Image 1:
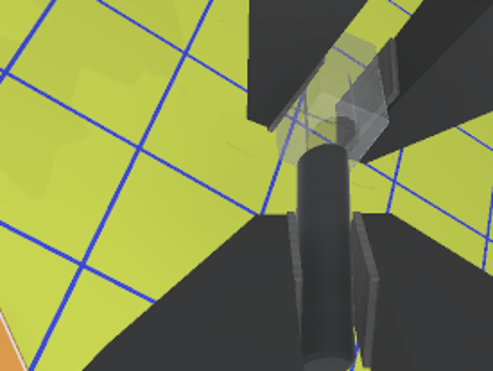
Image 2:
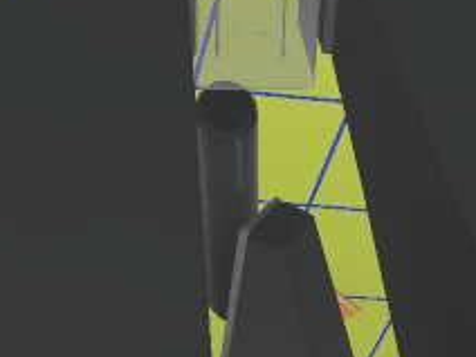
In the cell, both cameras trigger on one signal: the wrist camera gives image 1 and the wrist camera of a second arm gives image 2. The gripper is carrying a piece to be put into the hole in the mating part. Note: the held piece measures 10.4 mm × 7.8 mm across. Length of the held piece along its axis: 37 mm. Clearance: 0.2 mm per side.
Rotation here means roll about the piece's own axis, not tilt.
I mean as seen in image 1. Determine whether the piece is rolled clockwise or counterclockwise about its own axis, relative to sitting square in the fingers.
Clockwise

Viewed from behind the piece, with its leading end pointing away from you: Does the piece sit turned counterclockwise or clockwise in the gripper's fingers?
Clockwise

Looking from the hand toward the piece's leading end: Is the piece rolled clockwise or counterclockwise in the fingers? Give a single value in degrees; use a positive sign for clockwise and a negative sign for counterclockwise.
27.6

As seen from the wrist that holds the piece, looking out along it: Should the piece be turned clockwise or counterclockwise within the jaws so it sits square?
Counterclockwise
